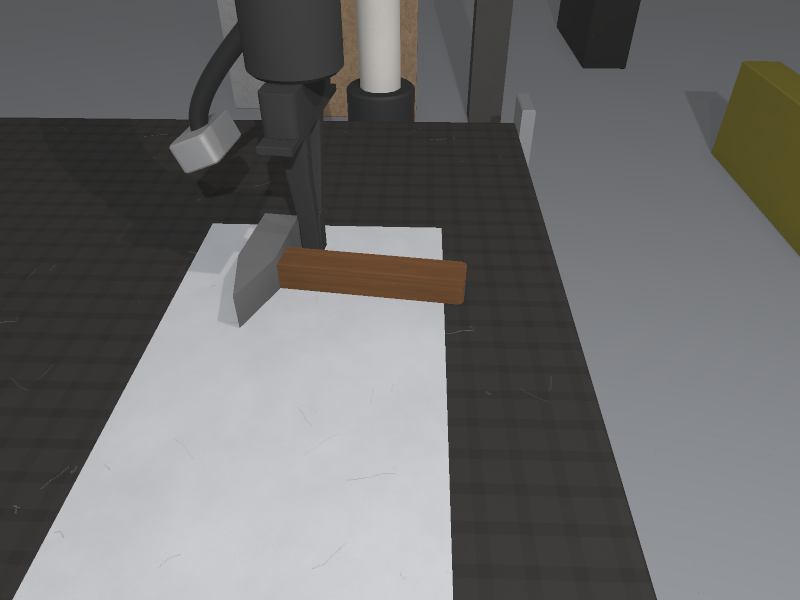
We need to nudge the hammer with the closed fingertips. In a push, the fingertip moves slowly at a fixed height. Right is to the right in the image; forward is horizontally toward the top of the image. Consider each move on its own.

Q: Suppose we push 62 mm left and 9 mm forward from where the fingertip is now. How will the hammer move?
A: It slides, and turns counterclockwise by about 45° (seen from above).

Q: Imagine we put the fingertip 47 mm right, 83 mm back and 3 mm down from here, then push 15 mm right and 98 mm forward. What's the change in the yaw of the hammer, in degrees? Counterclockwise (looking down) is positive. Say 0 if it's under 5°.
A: 42

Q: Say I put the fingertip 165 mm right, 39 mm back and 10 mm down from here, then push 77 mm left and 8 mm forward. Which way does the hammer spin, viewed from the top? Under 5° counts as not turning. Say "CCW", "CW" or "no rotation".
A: no rotation

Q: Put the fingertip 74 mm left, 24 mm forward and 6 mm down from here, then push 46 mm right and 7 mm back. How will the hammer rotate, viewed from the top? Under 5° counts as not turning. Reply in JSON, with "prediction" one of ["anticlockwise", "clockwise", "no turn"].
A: {"prediction": "clockwise"}

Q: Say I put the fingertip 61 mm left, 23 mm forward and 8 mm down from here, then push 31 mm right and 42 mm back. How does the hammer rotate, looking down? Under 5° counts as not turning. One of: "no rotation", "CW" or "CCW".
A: CW

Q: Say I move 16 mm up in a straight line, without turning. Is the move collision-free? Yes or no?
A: Yes

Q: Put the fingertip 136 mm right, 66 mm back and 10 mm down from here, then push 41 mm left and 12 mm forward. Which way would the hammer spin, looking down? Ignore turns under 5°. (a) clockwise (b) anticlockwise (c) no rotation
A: c

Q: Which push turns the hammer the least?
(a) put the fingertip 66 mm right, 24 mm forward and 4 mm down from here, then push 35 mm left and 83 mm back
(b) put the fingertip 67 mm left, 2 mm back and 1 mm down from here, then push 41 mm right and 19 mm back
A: (b)

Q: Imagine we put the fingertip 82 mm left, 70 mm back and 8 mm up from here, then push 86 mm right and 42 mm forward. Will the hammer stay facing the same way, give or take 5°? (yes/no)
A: no

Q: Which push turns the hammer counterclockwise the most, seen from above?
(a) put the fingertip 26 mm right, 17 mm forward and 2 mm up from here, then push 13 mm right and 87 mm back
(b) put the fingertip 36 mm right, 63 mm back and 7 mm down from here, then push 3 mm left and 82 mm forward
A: (b)

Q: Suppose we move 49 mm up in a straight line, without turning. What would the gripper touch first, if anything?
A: Nothing

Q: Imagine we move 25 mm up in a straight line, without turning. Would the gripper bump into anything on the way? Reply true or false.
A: false

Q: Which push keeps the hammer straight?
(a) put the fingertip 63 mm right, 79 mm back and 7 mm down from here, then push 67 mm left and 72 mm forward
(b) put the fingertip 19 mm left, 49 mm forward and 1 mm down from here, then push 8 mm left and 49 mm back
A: (b)
